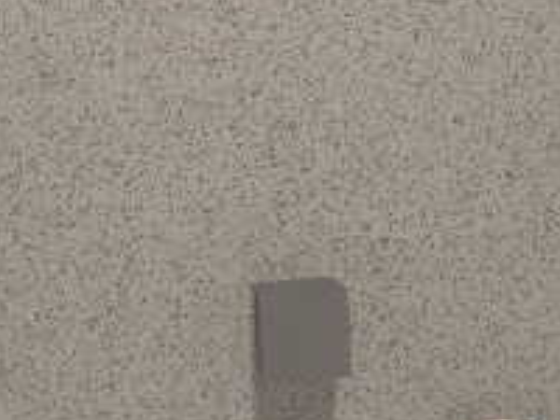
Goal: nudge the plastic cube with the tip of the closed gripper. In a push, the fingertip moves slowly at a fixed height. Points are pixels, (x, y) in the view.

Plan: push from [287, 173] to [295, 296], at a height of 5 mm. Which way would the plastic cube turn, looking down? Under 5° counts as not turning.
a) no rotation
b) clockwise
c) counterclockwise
a
